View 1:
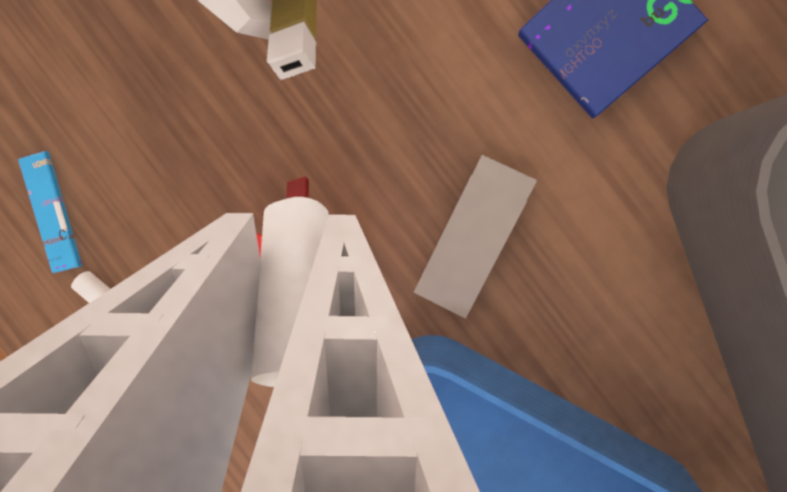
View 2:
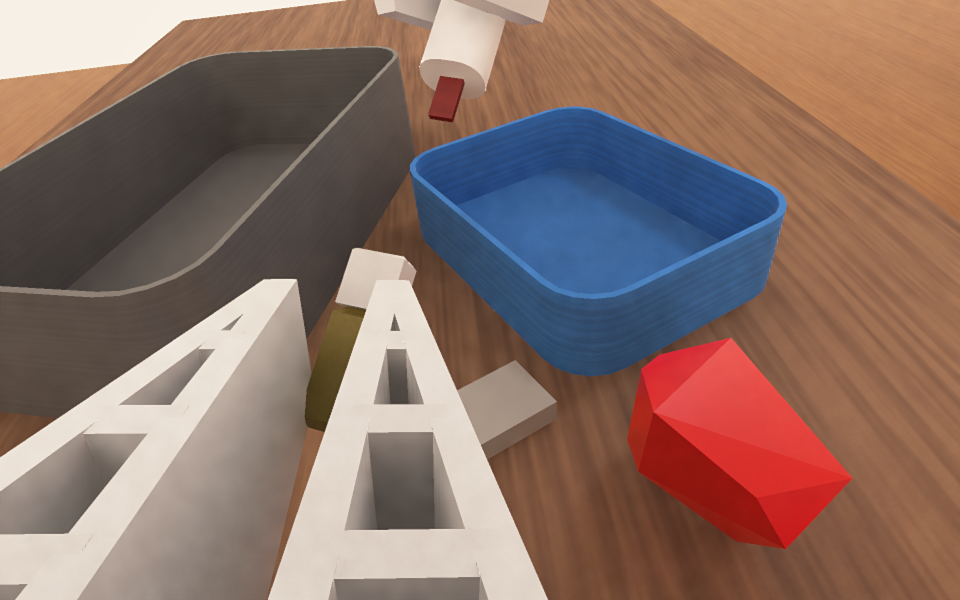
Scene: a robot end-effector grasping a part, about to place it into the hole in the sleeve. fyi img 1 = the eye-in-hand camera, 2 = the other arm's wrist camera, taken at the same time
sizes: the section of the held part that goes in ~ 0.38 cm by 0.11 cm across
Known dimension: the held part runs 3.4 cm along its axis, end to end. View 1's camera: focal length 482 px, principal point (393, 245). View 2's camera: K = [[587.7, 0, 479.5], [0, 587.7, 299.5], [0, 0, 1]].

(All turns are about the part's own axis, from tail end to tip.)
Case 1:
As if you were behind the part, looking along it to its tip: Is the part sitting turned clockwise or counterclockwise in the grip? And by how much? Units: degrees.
Counterclockwise, 25 degrees

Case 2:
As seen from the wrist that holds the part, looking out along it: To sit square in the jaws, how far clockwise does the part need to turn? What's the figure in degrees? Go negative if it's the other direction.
25

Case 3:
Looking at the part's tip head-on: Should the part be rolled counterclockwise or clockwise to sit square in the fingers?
Counterclockwise

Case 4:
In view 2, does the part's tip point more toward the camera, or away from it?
Toward
